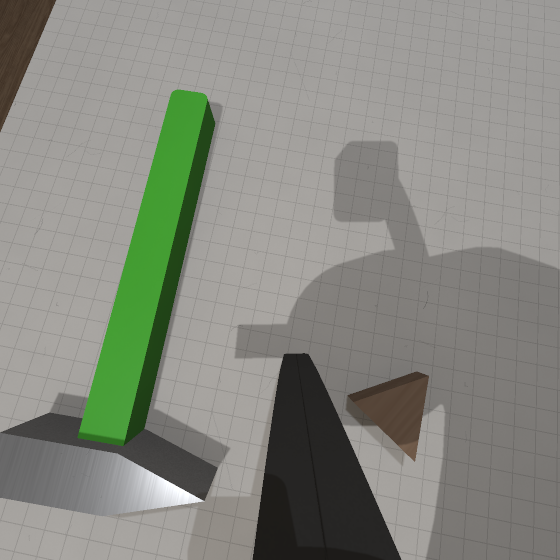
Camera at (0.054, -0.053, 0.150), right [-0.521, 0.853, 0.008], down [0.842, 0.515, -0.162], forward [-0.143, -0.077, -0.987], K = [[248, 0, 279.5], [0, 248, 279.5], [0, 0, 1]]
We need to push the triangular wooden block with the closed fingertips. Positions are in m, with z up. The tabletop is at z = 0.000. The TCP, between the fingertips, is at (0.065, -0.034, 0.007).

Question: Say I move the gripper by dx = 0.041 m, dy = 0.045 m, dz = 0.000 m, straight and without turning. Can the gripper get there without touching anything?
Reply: Yes
